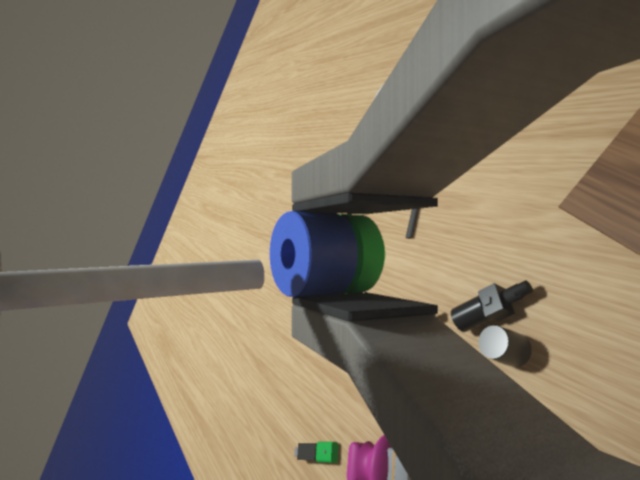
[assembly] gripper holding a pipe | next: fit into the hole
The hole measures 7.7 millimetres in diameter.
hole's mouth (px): (287, 254)
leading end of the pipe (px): (258, 274)
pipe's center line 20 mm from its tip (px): (171, 279)
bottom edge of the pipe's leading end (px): (259, 288)
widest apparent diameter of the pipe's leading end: 29 px
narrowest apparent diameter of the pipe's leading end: 11 px
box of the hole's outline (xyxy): [280, 238, 295, 269]
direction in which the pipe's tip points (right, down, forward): [0.86, -0.03, 0.51]
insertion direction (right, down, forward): [0.84, 0.01, 0.55]
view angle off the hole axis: 61.6°
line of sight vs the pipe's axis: 67.5°
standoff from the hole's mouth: 7.8 mm
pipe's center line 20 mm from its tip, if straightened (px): (172, 276)
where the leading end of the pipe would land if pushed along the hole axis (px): (287, 273)
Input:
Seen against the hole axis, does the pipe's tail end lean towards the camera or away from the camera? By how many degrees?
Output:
2.2° away
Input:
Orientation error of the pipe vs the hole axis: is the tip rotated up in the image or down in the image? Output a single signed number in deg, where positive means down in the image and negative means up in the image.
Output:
-1.9
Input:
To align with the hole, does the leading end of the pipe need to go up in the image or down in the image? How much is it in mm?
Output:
4.7 mm up
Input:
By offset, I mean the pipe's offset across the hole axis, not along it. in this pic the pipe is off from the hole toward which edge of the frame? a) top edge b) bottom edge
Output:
b
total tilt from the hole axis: 2.9°
